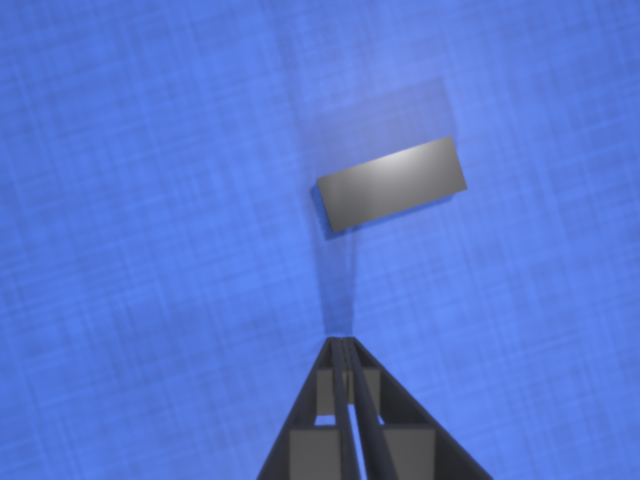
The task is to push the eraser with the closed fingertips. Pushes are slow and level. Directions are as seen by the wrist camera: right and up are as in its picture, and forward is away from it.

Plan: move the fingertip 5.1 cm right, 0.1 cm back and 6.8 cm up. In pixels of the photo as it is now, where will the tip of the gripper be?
(474, 172)

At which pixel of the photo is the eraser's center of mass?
(389, 185)

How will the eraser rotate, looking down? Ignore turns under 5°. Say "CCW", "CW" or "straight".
CCW

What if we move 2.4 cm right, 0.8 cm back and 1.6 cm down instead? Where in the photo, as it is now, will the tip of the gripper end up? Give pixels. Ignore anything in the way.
(409, 402)
